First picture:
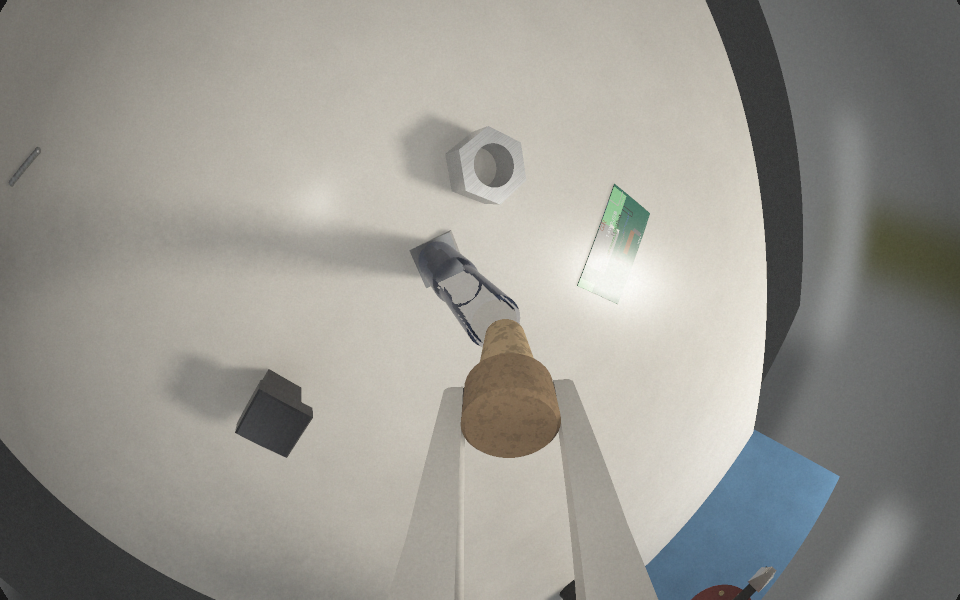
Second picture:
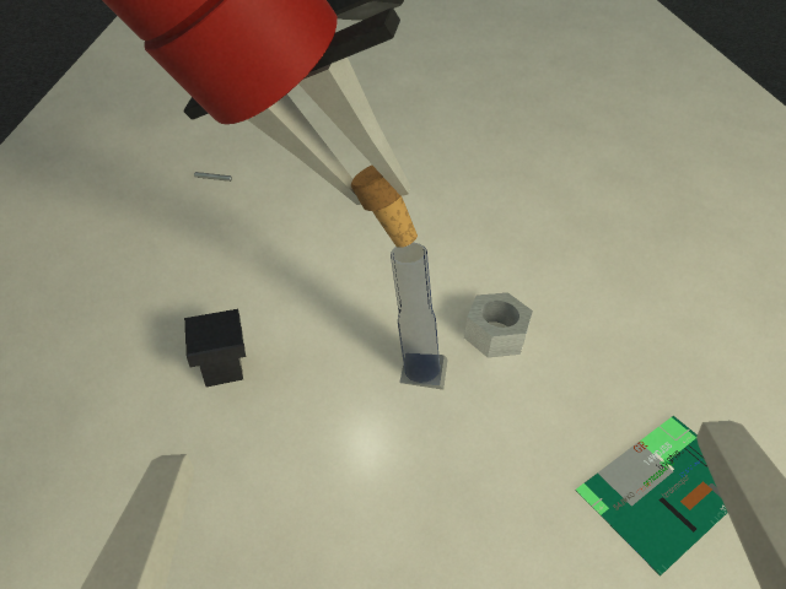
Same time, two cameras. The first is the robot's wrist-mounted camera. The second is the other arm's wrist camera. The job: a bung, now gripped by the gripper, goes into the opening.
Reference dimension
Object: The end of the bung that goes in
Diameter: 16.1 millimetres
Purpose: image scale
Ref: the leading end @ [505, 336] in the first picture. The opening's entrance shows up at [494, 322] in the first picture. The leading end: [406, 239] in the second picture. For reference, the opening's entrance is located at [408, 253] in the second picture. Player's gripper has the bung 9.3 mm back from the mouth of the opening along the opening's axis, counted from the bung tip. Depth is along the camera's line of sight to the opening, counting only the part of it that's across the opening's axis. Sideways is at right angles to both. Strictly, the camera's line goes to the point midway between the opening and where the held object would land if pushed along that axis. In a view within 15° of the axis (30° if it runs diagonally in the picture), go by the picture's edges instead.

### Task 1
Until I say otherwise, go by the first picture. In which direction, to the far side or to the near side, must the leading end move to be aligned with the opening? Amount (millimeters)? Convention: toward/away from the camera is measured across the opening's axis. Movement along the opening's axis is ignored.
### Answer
0.8 mm to the near side
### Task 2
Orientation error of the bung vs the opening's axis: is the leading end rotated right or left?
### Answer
right
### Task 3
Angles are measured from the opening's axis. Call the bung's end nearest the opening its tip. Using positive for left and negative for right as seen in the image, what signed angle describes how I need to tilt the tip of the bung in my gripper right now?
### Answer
18°
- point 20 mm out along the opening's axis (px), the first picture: [518, 348]
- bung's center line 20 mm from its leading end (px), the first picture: [507, 374]
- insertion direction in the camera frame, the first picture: [-0.32, -0.33, 0.89]
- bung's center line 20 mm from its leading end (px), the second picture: [389, 208]
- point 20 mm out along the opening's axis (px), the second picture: [405, 221]
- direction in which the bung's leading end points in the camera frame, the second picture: [0.44, 0.74, 0.51]
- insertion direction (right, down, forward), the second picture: [0.11, 0.75, 0.66]
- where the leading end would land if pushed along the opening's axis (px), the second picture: [408, 254]
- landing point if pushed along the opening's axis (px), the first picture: [494, 325]
